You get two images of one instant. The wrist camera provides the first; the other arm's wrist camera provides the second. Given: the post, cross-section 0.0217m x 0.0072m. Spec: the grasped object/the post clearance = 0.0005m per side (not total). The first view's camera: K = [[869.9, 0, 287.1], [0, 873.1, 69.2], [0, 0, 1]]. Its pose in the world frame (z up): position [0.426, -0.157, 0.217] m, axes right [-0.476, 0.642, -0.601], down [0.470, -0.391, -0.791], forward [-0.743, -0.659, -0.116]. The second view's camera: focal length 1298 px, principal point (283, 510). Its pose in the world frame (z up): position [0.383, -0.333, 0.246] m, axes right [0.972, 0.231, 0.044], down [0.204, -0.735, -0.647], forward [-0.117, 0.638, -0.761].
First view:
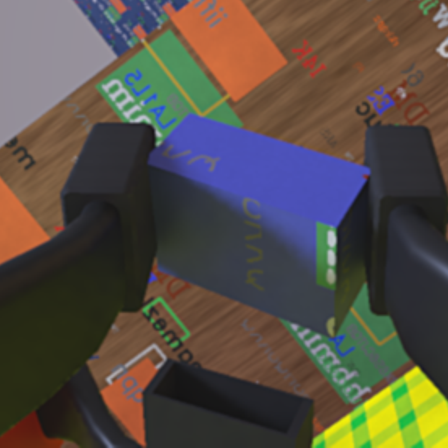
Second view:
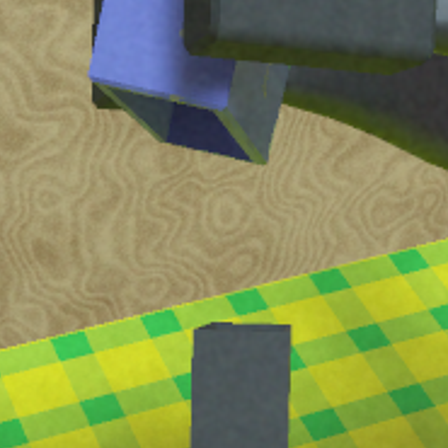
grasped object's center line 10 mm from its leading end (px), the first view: (259, 219)
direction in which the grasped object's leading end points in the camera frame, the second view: [-0.23, 0.97, 0.12]
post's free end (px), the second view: (247, 326)
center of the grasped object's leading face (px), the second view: (186, 128)
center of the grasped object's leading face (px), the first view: (261, 276)
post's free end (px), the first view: (227, 396)
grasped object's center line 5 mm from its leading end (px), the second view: (200, 67)
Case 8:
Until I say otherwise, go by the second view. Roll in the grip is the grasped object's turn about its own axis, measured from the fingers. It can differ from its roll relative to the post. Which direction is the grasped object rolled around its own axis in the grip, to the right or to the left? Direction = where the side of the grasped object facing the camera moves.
left
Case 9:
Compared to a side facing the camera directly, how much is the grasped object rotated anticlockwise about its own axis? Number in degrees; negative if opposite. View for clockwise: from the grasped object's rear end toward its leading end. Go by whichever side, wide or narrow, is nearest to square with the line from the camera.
-13
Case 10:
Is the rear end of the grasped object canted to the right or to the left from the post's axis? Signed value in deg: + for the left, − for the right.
-12
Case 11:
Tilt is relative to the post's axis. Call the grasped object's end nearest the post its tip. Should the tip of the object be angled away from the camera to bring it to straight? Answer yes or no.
yes
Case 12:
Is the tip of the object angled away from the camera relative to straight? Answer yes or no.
no
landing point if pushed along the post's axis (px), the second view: (183, 323)
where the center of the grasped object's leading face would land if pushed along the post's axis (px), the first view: (261, 373)
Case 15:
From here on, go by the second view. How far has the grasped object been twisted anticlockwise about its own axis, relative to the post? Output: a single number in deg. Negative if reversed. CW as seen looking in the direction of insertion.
-6
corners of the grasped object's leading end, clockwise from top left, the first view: (200, 220), (367, 280), (333, 341), (158, 272)
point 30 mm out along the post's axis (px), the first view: (223, 199)
